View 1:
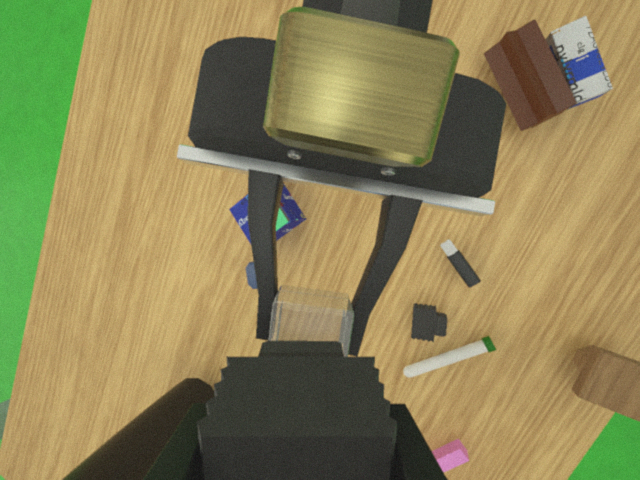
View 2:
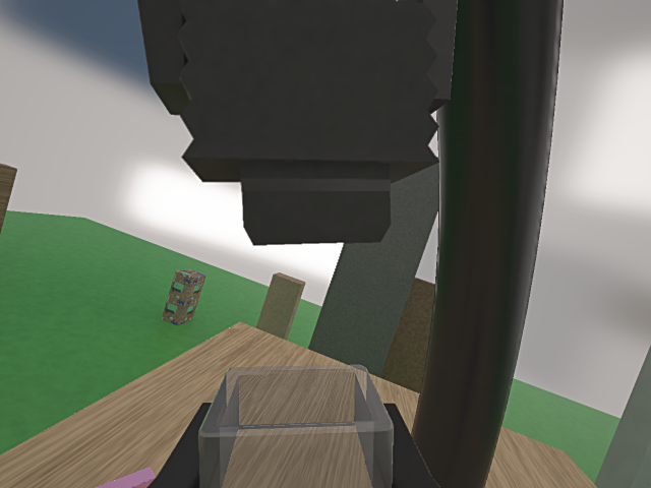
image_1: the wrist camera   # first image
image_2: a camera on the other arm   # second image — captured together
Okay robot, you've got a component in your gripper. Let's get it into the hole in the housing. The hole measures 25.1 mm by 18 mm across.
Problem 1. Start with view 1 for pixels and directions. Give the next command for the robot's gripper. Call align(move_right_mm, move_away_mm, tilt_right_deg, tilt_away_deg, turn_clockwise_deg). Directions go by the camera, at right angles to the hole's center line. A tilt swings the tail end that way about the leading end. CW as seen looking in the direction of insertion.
align(2.0, 5.2, -2, -4, 7)
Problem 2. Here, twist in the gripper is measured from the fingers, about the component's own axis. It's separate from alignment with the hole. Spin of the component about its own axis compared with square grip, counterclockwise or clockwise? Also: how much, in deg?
0°
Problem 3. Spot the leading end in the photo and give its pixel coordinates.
[302, 361]
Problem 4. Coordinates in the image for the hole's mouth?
[309, 335]
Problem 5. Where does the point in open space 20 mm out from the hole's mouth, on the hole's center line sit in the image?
[308, 363]
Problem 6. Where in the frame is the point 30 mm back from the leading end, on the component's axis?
[298, 446]
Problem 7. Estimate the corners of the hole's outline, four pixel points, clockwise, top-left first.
[279, 309], [346, 317], [339, 362], [274, 353]
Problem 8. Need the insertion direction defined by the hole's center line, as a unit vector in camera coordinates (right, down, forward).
[0.01, -0.15, 0.99]
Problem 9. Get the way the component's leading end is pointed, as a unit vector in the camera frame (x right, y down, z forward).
[-0.01, -0.22, 0.97]
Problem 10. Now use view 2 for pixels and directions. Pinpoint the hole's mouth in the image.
[297, 392]
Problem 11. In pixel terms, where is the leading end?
[311, 244]
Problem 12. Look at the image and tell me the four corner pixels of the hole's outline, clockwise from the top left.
[238, 372], [355, 369], [374, 418], [219, 423]
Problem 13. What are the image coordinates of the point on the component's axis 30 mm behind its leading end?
[306, 64]
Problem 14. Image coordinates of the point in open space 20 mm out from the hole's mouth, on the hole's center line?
[297, 288]
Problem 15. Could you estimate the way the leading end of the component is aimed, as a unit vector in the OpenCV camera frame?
[0.03, 1.00, 0.01]
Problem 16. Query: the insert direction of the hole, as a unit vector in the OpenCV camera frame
[-0.01, 1.00, 0.08]
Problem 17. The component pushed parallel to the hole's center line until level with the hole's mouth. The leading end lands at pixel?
[310, 406]
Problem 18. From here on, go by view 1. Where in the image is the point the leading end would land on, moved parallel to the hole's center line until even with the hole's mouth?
[305, 322]
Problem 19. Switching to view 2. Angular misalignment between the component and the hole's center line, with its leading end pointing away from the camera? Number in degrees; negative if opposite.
-4
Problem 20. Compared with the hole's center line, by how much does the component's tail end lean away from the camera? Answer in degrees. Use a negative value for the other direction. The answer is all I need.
4
